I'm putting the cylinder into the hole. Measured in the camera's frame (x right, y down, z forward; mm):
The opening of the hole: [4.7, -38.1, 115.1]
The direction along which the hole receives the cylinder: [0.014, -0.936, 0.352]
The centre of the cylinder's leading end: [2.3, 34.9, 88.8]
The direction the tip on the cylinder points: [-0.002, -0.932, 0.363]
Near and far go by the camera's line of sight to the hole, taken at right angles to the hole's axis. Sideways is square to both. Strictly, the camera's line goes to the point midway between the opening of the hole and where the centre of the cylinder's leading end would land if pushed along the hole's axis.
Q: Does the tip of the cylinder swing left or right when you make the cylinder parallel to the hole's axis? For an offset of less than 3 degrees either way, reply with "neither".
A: neither
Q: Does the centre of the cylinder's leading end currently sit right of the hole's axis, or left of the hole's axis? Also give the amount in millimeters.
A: 1 mm left
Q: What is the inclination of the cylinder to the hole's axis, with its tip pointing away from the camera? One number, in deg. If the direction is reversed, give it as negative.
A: +1
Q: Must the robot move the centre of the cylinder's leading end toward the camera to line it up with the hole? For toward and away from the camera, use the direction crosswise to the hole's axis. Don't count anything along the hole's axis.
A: Yes
